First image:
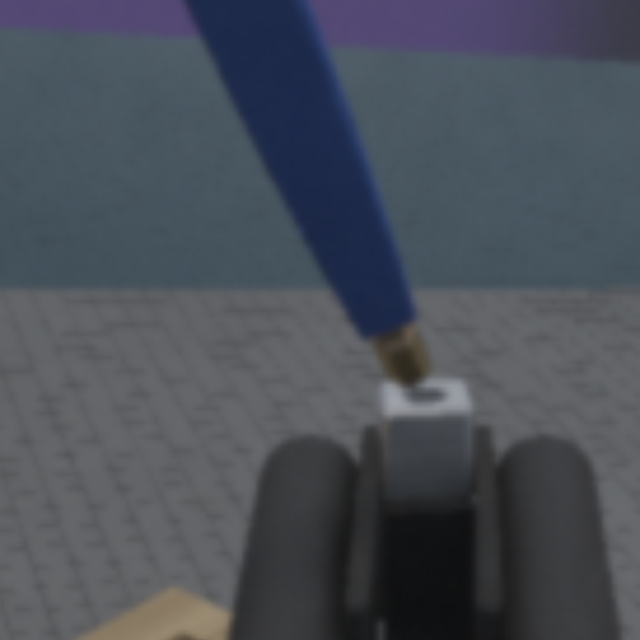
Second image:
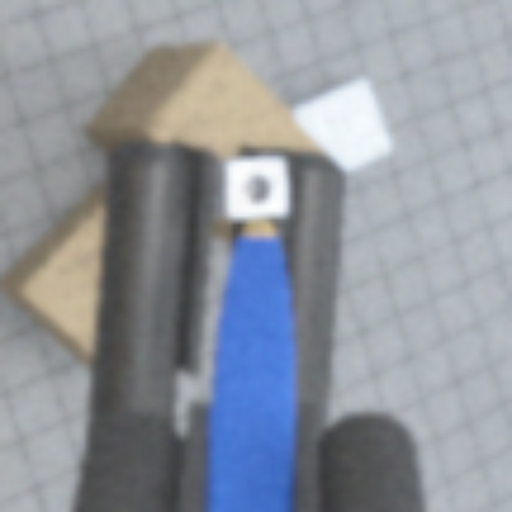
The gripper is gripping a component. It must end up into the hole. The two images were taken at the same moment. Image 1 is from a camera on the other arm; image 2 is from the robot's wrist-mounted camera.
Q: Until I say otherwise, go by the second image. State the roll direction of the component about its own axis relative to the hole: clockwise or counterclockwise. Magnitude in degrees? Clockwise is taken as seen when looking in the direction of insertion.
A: Unclear from this view: somewhere between 29° clockwise and 5° counterclockwise. I'd look again from closer, or from another side.

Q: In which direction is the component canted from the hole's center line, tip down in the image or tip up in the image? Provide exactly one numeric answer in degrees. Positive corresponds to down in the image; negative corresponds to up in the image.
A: -21

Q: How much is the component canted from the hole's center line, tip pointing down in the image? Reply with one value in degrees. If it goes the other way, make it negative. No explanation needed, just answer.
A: -21

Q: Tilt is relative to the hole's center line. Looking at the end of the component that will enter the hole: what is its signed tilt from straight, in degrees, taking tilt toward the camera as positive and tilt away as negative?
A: -17°

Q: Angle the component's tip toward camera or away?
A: toward
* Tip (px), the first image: [411, 374]
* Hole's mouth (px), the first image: [425, 394]
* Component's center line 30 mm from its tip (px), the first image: [270, 49]
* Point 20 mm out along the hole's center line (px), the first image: [422, 142]
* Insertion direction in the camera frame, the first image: [0.01, 0.99, 0.14]
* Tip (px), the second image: [258, 231]
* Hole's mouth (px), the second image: [258, 188]
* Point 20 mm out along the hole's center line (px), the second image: [322, 192]
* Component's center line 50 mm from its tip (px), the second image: [251, 466]
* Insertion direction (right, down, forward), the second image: [-0.35, 0.11, 0.93]
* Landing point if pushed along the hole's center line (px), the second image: [248, 230]
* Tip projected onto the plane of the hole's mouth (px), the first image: [412, 417]
